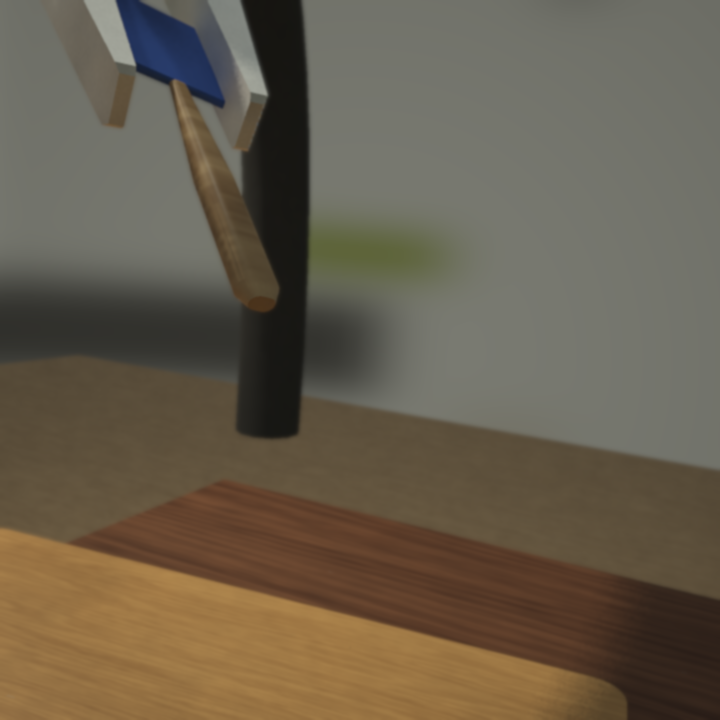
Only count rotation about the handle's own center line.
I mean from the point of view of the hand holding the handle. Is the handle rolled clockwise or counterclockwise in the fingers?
Counterclockwise

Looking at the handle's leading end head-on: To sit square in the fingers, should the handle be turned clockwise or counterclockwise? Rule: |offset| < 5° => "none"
Counterclockwise

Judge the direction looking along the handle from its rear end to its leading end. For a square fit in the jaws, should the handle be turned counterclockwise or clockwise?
Clockwise
